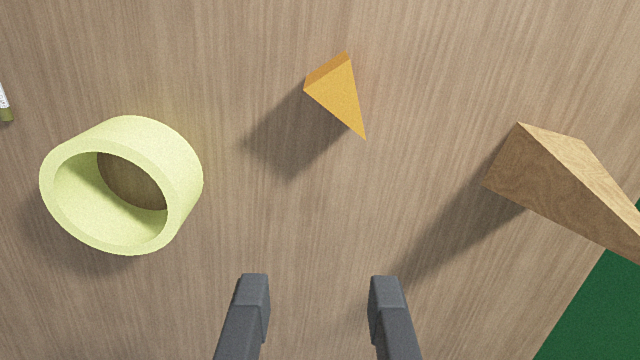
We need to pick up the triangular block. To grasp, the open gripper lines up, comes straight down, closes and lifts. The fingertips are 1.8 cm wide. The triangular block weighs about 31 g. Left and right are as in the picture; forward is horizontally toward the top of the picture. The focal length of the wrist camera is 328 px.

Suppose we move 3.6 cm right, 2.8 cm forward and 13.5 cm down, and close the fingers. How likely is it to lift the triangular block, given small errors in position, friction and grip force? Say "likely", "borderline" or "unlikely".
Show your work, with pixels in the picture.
Open fingertips: (345, 117) and (399, 118)
Their height above the table: 1.4 cm
Way in: a finger hits the triangular block at (347, 125).
Answer: unlikely
